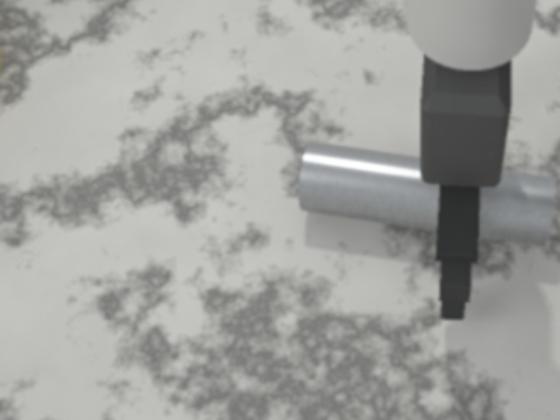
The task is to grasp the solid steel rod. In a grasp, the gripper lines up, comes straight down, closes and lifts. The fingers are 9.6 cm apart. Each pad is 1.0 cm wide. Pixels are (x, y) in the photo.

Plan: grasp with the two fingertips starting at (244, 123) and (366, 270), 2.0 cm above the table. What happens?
It slips out as the fingers close.
